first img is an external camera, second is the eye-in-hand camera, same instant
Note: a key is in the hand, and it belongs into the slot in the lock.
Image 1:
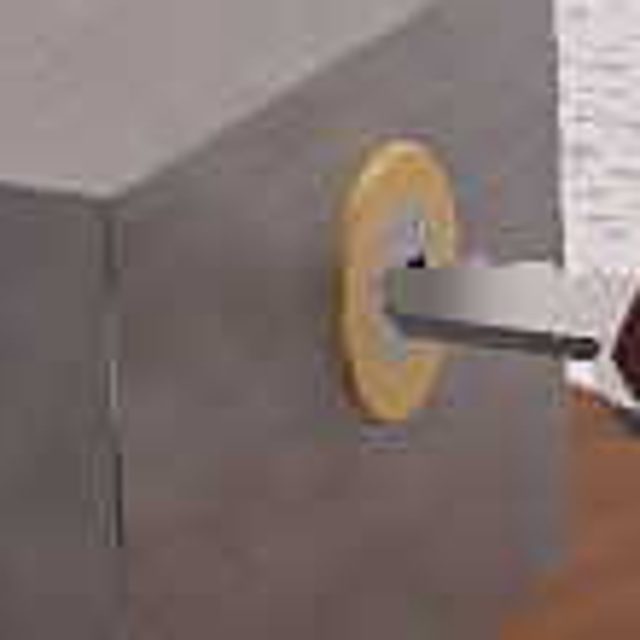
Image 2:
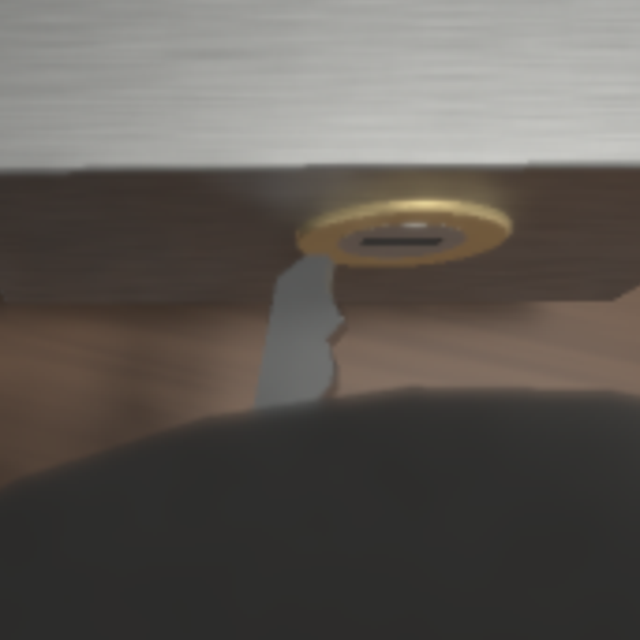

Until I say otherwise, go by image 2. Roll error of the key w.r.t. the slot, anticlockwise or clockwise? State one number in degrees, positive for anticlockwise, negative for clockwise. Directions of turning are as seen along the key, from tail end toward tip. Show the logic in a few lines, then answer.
Across its tip, its midline runs from (310, 259) to (331, 260)
Matched to the slot, that would run from (309, 257) to (332, 261)
So it's rolled about 24° anticlockwise
=> 24

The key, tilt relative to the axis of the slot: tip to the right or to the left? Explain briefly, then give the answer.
Tip at (320, 259)
10 mm back along its center line: (306, 343)
If it were straight, that would be at (323, 347)
The difference has a component of 16.9 px to the left
At about 9.24 px/mm, that's 16.9 / 9.24 = 1.8 mm
Its tail end leans asin(1.8 / 10) = 10° that way, so its tip points to the right
=> Right

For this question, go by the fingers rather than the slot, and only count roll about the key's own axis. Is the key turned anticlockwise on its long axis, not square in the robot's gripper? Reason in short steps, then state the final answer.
Across its tip, its midline runs from (310, 259) to (331, 260)
Square in the fingers, that would run from (309, 257) to (332, 261)
So it's rolled about 23° anticlockwise
=> Yes

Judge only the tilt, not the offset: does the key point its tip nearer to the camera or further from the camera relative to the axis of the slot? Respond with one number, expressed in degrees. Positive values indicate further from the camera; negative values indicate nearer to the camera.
7

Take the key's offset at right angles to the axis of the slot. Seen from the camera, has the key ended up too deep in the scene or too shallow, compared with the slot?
Too shallow

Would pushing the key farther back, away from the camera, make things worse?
No

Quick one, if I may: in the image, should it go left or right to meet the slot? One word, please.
right

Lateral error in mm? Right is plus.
-9.0 mm

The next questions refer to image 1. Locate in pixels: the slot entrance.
(403, 284)

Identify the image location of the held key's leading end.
(388, 286)

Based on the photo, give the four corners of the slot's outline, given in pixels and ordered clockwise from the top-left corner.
(381, 281), (424, 251), (425, 287), (383, 317)

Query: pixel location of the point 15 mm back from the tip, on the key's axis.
(539, 306)

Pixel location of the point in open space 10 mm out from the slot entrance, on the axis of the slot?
(514, 301)

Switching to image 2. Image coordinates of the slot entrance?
(401, 241)

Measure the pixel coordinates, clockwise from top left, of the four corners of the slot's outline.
(363, 238), (444, 237), (437, 245), (359, 245)

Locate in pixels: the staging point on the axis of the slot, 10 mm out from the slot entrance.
(405, 326)

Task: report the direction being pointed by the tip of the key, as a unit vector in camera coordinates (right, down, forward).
[0.21, -0.93, 0.31]

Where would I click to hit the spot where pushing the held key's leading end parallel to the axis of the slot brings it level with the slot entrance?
(319, 234)

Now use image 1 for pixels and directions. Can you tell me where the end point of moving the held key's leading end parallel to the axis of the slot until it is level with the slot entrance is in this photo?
(356, 281)

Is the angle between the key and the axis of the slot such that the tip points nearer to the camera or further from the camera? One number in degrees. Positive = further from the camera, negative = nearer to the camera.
13

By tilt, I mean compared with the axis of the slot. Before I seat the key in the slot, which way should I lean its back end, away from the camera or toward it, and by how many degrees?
Away from the camera, by 13 degrees.
